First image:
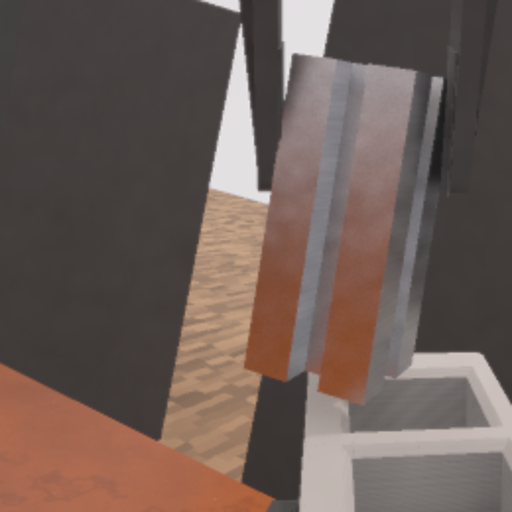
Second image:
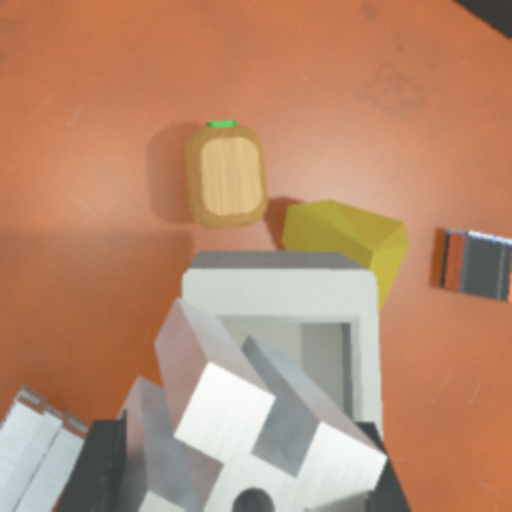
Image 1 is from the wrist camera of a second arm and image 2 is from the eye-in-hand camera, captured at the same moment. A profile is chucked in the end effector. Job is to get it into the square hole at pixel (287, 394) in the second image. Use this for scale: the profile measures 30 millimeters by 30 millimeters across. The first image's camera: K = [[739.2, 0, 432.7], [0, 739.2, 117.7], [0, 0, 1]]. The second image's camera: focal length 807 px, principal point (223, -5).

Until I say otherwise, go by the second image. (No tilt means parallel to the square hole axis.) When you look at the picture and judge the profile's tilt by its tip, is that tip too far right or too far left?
The tip is too far left.
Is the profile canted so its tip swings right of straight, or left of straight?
Left
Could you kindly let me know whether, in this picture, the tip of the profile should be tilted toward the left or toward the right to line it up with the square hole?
The tip should be tilted toward the right.
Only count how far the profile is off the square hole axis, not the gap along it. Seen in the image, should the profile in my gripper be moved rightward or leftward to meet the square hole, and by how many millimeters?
Rightward, 19.7 mm
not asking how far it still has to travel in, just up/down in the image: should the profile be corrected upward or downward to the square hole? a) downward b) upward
a
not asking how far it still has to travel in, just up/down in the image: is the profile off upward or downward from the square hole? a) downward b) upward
b
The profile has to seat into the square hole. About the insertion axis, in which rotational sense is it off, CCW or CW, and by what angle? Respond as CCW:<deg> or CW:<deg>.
CW:27
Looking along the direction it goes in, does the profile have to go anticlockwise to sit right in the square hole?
Yes
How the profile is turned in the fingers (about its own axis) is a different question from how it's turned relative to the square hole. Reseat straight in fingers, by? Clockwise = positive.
-27°
